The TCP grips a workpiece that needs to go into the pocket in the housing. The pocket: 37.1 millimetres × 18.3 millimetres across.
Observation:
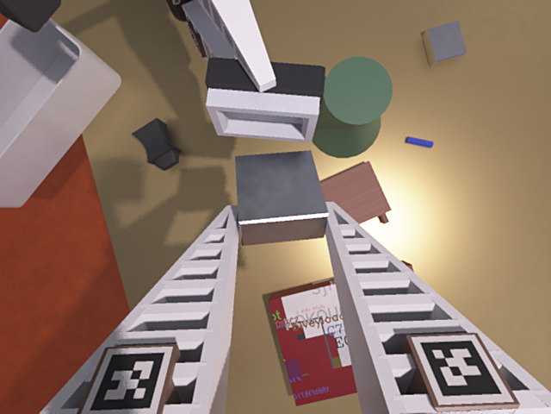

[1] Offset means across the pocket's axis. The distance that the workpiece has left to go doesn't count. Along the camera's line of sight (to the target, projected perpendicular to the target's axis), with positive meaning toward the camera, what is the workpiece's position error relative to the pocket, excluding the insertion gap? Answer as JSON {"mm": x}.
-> {"mm": -5.5}

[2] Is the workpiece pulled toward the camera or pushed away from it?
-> pushed

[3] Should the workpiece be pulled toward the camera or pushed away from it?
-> pulled

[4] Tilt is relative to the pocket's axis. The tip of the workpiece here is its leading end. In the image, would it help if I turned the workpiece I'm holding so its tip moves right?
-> Yes

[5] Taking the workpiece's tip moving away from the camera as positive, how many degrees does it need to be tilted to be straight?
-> -29°

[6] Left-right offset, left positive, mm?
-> -6.5 mm

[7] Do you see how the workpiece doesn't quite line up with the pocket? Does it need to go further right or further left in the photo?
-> It needs to go further left.

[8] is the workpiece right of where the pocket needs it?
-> yes
